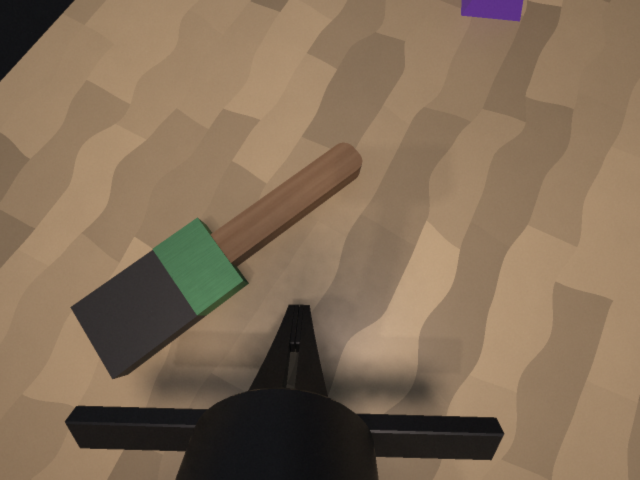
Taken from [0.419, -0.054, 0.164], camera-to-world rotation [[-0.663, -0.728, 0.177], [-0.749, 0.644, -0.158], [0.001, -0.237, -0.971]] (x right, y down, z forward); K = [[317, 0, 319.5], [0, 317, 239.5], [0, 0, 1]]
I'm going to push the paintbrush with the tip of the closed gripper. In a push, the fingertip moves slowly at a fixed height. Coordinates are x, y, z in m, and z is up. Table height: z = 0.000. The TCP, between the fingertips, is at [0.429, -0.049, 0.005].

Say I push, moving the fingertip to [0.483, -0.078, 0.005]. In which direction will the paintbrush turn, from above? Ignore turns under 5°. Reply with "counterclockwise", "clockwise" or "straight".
counterclockwise

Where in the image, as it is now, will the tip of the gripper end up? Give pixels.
[274, 195]

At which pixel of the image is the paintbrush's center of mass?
[216, 256]

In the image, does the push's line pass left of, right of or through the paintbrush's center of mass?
Right of it

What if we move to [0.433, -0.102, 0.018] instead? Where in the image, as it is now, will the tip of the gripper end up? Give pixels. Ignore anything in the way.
[375, 226]

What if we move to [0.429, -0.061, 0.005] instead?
[317, 292]

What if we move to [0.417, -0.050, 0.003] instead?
[317, 327]
